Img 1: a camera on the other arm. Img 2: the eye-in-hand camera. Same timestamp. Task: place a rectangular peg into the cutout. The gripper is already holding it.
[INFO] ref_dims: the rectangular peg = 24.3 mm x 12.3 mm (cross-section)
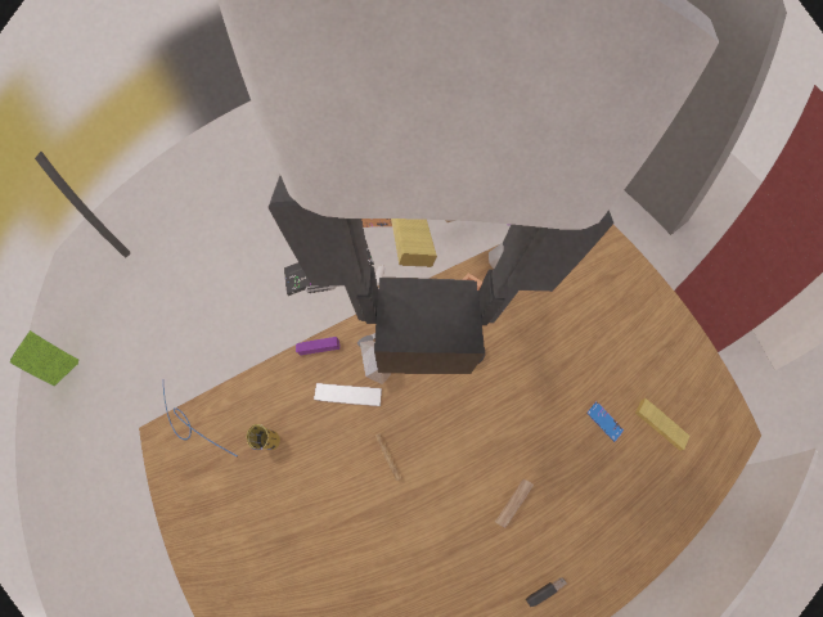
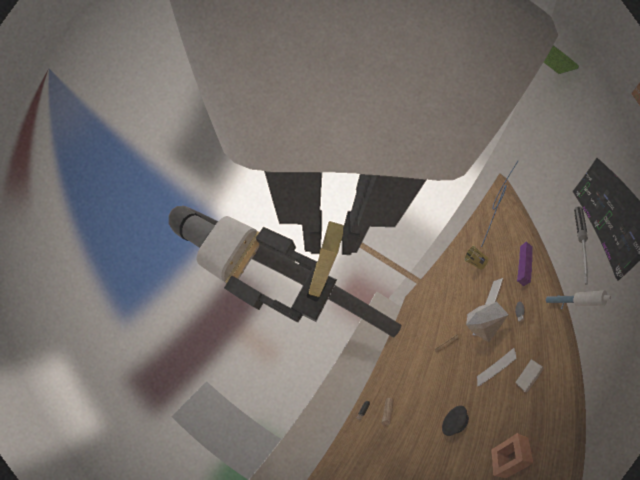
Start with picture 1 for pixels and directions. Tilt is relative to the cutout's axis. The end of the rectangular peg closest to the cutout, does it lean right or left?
It leans right.
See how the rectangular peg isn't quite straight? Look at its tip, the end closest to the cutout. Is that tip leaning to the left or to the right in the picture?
Right
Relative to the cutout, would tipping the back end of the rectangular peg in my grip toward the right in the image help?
Yes
